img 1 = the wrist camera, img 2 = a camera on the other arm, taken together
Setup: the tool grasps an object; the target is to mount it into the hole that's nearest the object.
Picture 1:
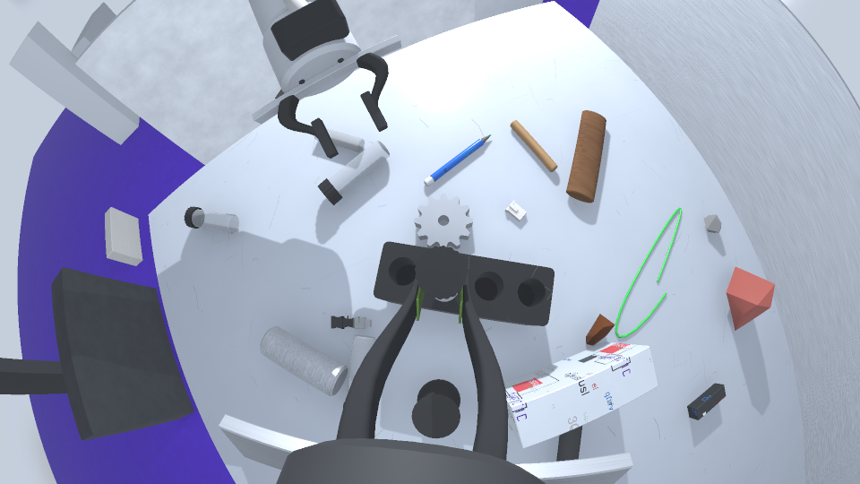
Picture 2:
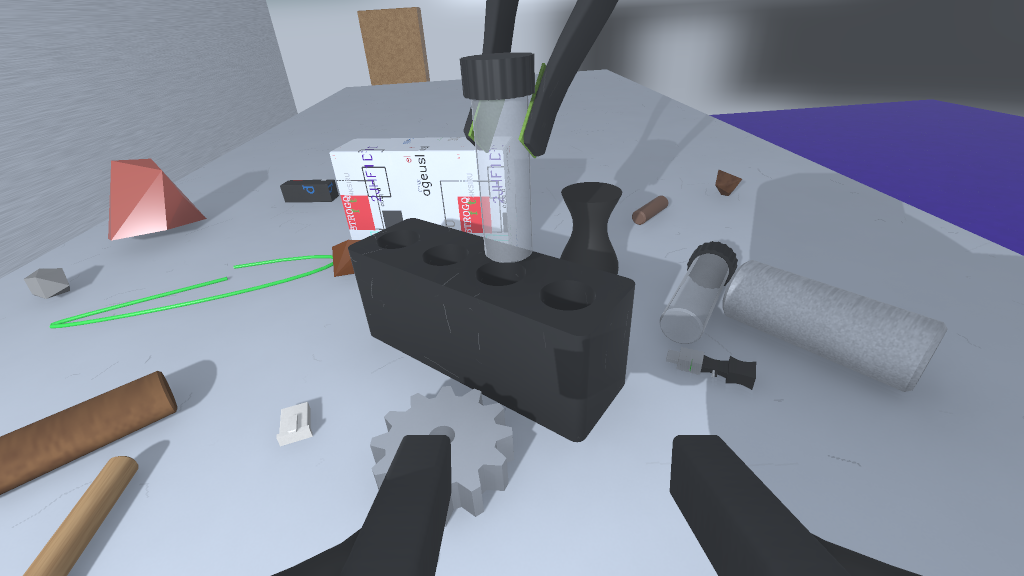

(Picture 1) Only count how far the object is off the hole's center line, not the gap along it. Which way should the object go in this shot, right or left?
It should go right.

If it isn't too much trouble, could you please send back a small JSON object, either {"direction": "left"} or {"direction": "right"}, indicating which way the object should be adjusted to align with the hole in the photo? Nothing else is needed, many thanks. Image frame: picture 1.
{"direction": "right"}

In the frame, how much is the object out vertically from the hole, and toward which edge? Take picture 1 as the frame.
7.0 mm, toward the bottom edge

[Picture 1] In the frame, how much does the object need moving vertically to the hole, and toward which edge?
7.0 mm, toward the top edge

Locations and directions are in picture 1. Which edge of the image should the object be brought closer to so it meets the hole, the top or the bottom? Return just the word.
top
